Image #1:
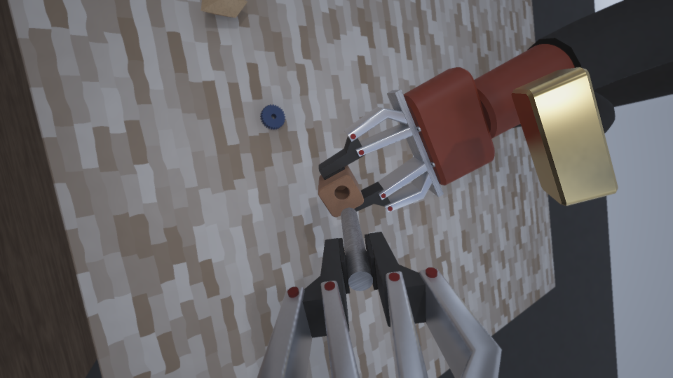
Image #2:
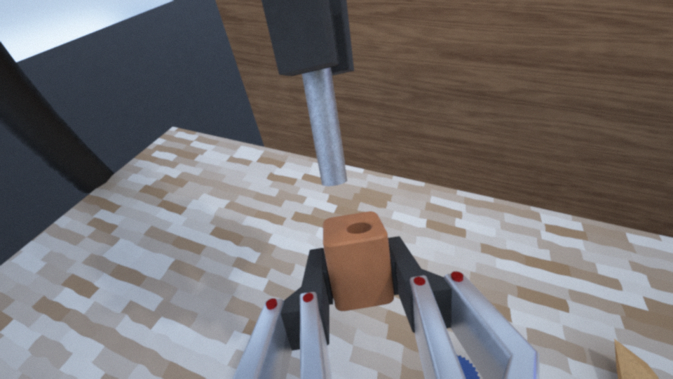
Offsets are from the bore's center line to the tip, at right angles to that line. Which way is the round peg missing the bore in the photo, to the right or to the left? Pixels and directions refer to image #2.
It's missing it to the left.
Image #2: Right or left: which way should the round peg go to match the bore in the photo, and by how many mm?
Right, 8.3 mm
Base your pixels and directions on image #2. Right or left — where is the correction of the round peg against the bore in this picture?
Right
